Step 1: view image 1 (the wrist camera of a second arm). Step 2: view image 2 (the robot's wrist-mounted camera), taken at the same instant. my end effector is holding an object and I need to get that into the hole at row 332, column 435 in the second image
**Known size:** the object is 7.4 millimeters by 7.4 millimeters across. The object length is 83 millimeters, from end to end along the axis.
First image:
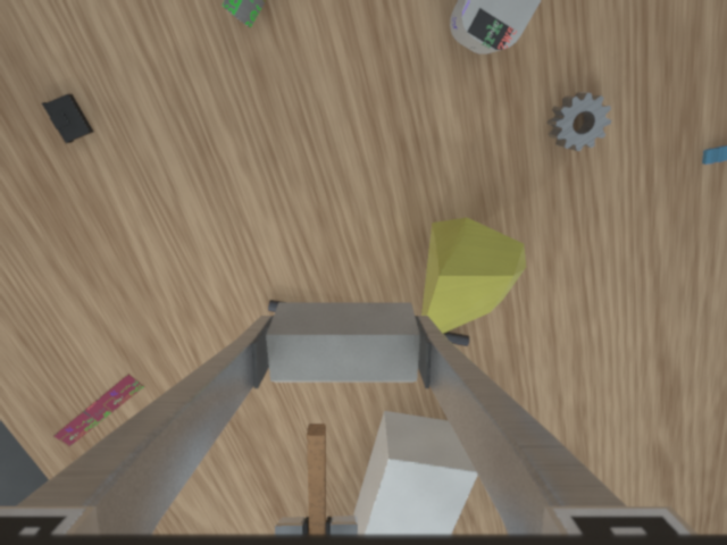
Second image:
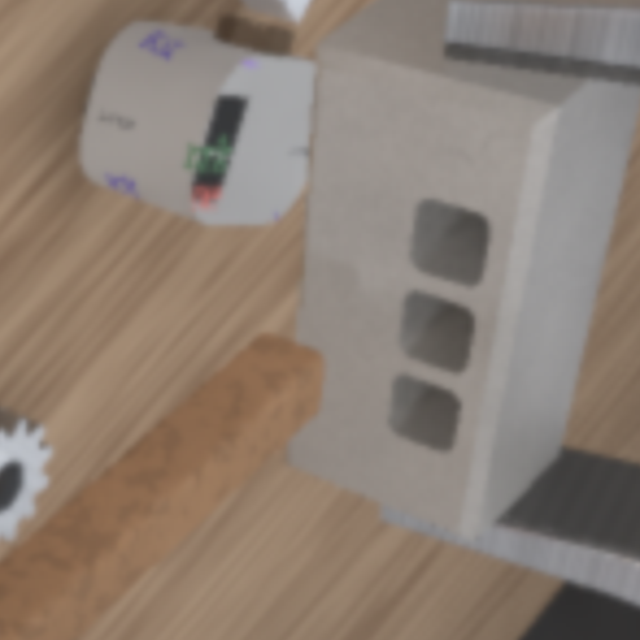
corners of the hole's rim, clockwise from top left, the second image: (405, 286), (477, 310), (465, 378), (396, 353)
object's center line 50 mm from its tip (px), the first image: (317, 519)
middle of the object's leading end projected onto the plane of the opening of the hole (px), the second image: (449, 233)
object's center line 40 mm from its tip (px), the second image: (28, 610)
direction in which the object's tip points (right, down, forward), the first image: [0.02, -0.93, -0.36]
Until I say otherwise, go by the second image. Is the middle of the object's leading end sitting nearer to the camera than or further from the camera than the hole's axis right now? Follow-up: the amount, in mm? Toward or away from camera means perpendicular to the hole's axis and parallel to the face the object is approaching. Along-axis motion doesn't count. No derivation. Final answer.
nearer, 9.5 mm
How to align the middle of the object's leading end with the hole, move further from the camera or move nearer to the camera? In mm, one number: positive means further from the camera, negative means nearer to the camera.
+9.5
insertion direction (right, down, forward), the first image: [0.00, -0.92, -0.39]
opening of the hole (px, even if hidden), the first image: (344, 371)
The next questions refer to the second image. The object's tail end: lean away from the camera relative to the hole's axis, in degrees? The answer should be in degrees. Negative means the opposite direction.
-2
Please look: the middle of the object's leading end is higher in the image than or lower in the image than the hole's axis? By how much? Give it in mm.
higher, 6.8 mm
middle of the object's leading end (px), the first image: (316, 429)
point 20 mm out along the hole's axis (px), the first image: (344, 413)
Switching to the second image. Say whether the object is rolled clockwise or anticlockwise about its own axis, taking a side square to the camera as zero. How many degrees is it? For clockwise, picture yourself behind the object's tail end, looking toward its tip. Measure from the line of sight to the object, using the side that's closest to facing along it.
anticlockwise, 34°
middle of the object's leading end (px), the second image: (288, 374)
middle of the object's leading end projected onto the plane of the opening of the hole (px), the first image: (313, 371)
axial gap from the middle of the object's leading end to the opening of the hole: 28.1 mm
